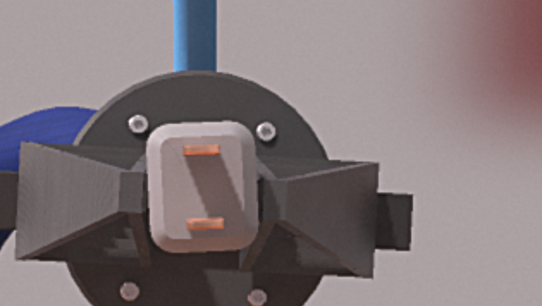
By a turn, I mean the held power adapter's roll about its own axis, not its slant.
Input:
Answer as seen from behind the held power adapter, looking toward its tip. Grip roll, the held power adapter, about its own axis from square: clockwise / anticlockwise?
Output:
clockwise

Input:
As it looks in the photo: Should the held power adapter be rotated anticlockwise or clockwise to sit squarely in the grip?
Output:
clockwise
